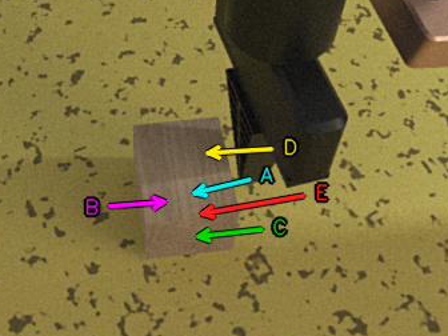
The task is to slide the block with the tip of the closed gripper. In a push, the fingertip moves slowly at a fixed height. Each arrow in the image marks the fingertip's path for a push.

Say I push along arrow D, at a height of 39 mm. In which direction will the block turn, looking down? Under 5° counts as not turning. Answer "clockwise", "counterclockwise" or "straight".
counterclockwise
